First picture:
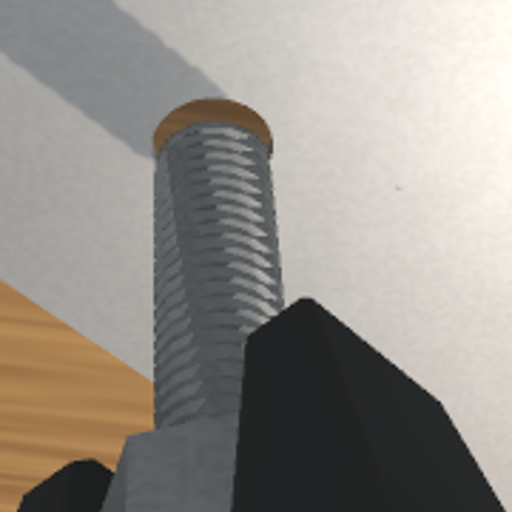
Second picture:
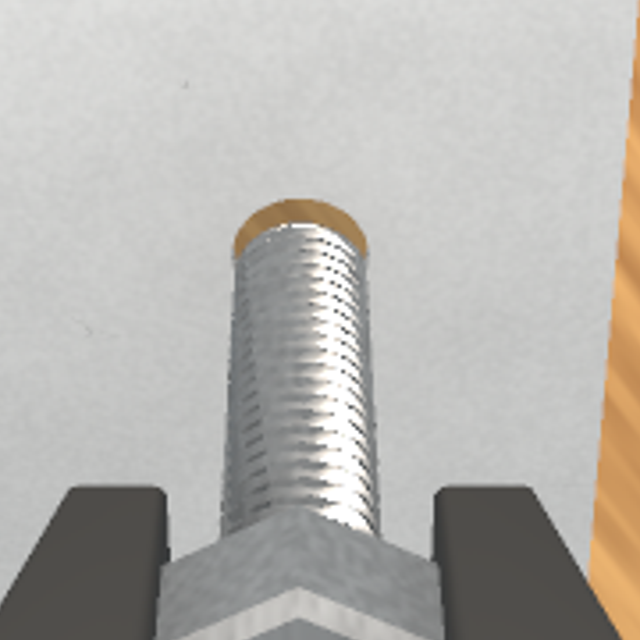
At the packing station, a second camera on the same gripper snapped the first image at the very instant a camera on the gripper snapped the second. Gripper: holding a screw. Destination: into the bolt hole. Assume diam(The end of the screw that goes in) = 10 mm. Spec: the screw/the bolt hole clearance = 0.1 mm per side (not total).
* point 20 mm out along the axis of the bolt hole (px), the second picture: (300, 429)
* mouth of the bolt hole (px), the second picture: (300, 255)
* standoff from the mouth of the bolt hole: 2.4 mm
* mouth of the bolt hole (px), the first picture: (212, 147)
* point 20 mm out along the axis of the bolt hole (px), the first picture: (219, 313)
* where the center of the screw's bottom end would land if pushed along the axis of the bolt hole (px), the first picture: (212, 147)
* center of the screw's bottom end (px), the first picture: (213, 164)
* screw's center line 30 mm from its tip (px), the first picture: (224, 442)
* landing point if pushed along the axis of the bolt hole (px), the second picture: (300, 256)
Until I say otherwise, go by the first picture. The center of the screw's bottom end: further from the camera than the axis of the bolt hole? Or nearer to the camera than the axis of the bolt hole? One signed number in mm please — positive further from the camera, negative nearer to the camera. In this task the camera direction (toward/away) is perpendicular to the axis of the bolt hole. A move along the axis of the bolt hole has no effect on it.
0.0
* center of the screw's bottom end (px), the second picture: (300, 274)
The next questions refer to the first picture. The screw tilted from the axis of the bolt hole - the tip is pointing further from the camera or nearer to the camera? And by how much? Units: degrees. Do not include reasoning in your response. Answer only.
0°
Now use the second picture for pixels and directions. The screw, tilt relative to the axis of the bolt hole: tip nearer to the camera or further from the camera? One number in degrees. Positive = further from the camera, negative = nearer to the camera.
0
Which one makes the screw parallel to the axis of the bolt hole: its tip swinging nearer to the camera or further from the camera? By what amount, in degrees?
0°
